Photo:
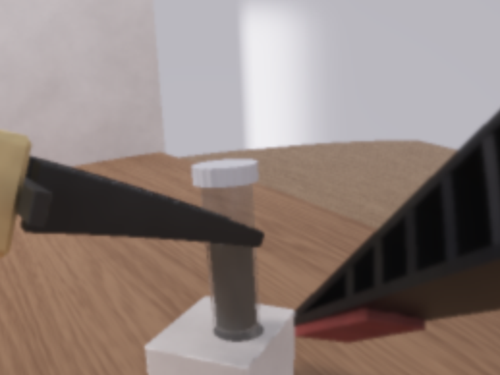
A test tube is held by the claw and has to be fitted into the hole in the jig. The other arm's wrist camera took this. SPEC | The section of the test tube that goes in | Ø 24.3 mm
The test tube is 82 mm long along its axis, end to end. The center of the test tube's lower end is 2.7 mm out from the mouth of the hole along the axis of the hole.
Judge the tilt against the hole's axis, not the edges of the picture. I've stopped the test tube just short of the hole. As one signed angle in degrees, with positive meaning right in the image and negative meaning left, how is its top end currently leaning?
-2°

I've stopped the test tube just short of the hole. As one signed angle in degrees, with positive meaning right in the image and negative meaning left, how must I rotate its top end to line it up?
2°

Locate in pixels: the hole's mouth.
(238, 329)

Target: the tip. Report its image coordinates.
(236, 325)

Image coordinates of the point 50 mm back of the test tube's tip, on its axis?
(229, 229)

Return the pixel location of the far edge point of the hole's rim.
(238, 318)

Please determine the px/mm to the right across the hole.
2.0

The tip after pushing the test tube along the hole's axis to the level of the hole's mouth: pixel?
(237, 329)

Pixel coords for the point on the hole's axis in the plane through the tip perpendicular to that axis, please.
(238, 325)
